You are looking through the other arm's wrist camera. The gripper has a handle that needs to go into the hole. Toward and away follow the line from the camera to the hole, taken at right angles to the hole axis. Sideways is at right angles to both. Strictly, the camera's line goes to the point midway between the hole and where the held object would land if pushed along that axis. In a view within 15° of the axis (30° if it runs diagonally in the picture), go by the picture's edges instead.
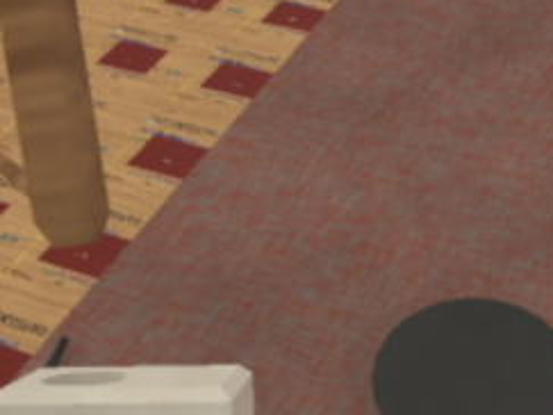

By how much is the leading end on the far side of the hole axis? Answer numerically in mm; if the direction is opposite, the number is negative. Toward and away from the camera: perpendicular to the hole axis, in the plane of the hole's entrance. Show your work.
Leading end at (76, 245), hole at (85, 378)
Gap along the axis ≈ 20.2 mm
Pushed straight in, it lands at (84, 378)
Its miss has a component of 0.1 px towards the camera
Scale that way ≈ 1.43 px/mm
Offset = 0.1 / 1.43 = 0.1 mm
Final answer: -0.1

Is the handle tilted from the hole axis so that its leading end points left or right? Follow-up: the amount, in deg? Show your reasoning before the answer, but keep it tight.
Leading end at (76, 245)
30 mm back along its center line: (42, 40)
If it were straight, that would be at (65, 38)
The difference has a component of 23.2 px left
At about 7.45 px/mm, that's 23.2 / 7.45 = 3.1 mm
Its tail end leans asin(3.1 / 30) = 6° that way, so its leading end points right
Final answer: Right, 6°

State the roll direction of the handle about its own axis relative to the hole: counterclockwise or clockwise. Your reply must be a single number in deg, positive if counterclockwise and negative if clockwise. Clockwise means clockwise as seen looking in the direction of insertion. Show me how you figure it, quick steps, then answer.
Across its leading end, its midline runs from (56, 247) to (97, 242)
Matched to the hole, that would run from (54, 247) to (99, 242)
So it's rolled about 10° clockwise
Final answer: -10

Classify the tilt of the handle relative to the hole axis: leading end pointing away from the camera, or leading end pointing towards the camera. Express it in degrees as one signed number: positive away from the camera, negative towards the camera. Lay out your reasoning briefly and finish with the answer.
If it were straight, the handle would be seen about 86° from end-on
It's seen about 89° from end-on
Its tail end leans 89 - 86 = 3° away from the camera, so its leading end points towards the camera
Final answer: -3

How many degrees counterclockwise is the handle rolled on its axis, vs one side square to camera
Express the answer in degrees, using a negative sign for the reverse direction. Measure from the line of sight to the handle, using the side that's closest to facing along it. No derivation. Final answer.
-32

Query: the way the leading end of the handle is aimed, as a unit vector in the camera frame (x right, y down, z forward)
[0.13, 0.99, 0.10]
